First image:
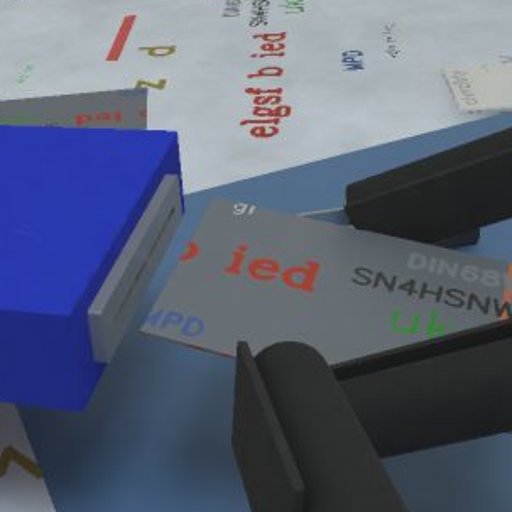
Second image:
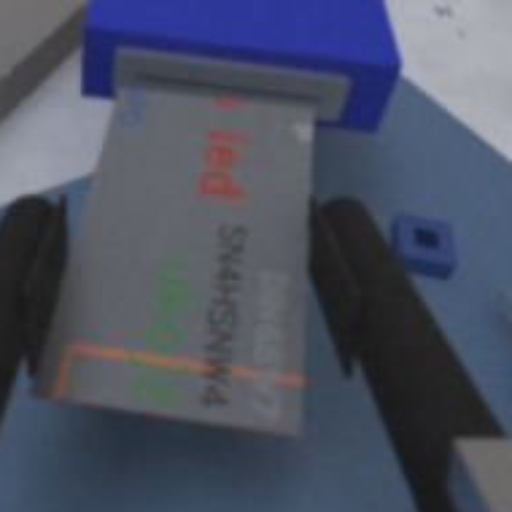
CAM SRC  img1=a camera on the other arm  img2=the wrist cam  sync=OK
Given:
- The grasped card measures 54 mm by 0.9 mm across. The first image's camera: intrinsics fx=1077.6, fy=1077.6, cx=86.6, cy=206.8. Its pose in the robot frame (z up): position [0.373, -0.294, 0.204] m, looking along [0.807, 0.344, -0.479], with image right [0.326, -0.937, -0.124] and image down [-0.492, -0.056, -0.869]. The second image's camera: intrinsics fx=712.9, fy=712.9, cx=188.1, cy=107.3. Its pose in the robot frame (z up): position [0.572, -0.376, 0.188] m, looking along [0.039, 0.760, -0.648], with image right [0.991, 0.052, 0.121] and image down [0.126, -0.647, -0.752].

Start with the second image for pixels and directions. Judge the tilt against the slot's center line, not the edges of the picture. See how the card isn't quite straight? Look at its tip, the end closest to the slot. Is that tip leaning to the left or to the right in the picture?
Right

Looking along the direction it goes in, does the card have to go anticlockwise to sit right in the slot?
No

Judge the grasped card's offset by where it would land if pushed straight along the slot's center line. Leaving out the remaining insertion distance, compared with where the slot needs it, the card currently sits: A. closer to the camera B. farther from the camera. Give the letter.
A

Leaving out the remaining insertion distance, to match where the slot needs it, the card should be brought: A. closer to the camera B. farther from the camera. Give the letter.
B

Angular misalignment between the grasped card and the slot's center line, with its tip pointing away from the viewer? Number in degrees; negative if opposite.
-7

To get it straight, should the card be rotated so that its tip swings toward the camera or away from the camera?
Away from the camera
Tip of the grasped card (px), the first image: [179, 260]
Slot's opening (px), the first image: [146, 261]
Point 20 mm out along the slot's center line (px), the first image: [223, 267]
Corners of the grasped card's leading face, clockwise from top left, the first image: [211, 200], [211, 202], [141, 329], [141, 326]
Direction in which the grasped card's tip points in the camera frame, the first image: [-0.92, -0.21, 0.34]
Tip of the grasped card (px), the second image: [215, 98]
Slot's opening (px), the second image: [229, 88]
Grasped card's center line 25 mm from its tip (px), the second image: [203, 170]
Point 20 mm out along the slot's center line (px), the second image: [228, 135]
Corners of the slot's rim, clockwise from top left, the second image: [139, 74], [319, 97], [318, 101], [138, 78]
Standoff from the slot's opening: 10.2 mm
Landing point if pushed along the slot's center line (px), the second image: [216, 75]
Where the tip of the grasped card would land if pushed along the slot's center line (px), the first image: [139, 257]
